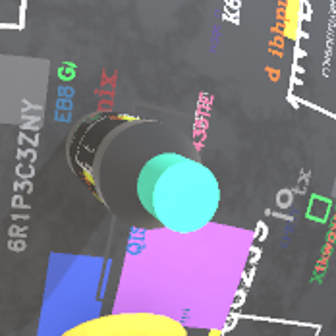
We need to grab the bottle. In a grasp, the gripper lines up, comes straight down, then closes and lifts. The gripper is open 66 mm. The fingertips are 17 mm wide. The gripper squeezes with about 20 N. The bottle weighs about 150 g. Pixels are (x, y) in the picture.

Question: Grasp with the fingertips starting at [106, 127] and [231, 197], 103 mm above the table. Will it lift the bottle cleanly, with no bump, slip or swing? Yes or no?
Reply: Yes
